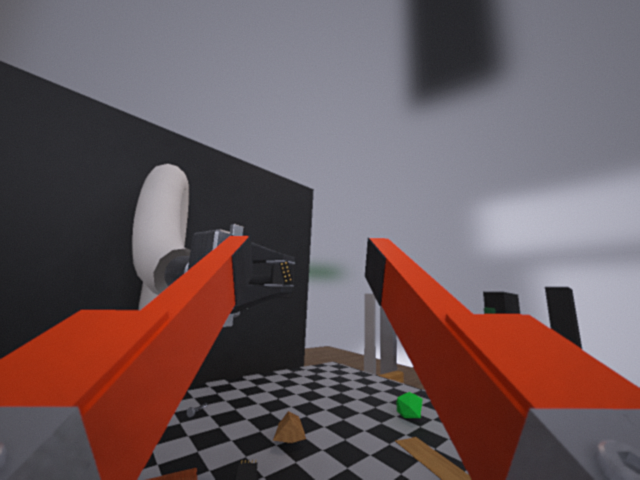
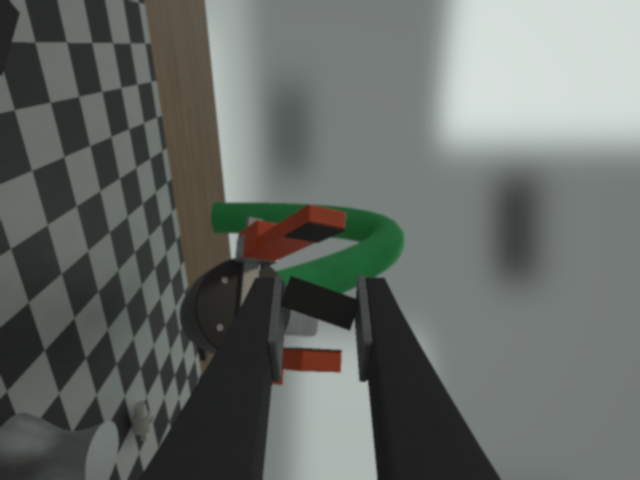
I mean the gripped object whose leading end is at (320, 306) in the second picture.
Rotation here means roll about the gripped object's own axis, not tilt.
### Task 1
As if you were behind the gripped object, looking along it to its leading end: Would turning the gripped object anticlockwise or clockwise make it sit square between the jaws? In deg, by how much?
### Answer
anticlockwise, 19°
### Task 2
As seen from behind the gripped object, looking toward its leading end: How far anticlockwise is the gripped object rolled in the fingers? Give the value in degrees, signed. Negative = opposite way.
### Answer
-19
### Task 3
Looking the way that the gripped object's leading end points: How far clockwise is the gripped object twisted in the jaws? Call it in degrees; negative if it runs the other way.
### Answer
19
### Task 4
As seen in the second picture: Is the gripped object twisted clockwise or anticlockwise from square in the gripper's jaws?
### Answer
clockwise
